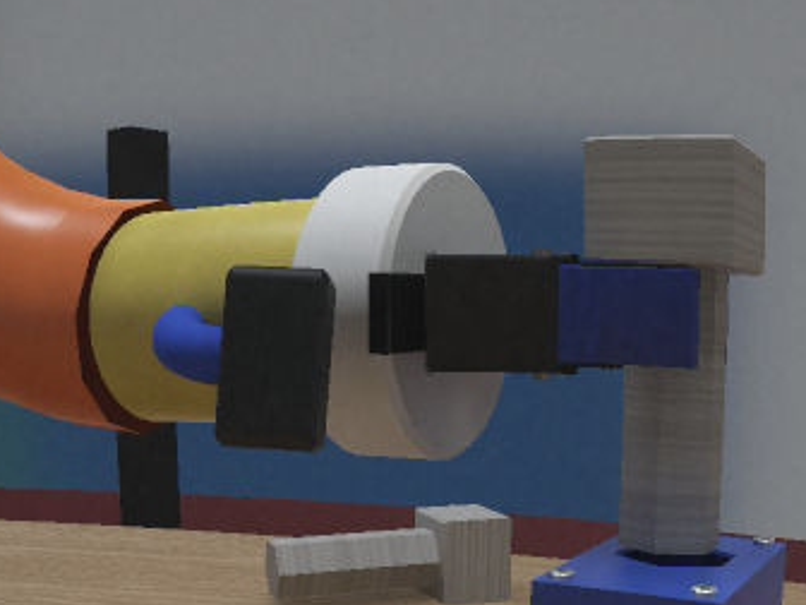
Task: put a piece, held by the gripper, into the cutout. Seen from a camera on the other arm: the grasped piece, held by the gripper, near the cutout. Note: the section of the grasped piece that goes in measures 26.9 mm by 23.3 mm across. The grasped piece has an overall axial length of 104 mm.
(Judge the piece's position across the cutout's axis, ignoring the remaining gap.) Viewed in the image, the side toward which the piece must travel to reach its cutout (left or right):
Right
